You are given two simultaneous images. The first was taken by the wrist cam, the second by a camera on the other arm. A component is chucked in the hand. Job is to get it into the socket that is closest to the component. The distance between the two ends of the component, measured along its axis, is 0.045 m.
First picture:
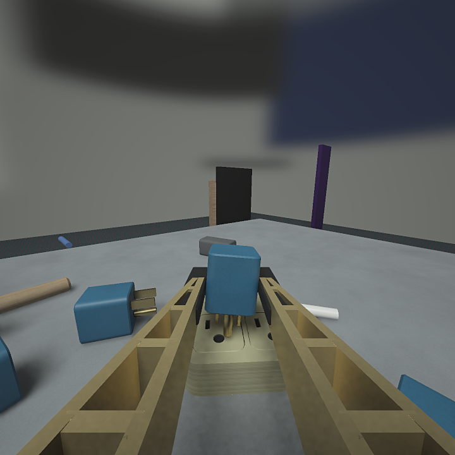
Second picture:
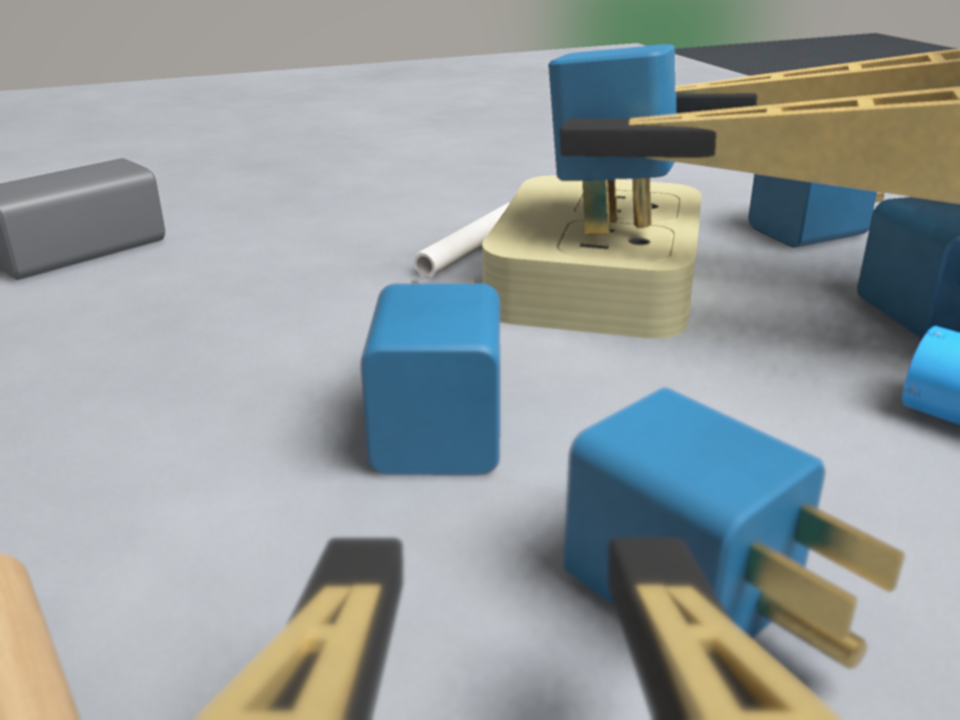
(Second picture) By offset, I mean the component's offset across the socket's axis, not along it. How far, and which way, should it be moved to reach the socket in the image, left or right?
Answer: 0.8 mm left
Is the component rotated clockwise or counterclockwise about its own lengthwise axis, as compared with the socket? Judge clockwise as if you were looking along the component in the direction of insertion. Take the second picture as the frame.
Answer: Clockwise
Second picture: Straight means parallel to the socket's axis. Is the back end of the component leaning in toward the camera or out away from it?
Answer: away
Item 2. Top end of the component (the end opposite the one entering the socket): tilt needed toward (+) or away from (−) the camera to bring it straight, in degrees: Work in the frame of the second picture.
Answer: 5°
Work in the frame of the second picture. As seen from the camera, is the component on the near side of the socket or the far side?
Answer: far
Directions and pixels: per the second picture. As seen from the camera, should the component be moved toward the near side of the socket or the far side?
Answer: near
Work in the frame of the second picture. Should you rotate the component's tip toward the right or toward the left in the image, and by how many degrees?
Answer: Toward the left, 7°
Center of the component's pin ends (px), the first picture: (227, 328)
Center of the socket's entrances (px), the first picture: (218, 330)
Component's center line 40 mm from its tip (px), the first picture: (233, 258)
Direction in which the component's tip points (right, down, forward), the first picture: [-0.08, 0.99, 0.09]
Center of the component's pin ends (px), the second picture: (620, 227)
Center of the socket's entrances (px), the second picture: (616, 239)
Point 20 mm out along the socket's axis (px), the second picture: (621, 165)
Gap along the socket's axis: 1.7 mm
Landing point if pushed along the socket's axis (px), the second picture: (620, 233)
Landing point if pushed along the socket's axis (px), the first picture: (227, 330)
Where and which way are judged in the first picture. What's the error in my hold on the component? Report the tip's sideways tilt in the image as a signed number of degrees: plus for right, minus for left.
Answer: -5°
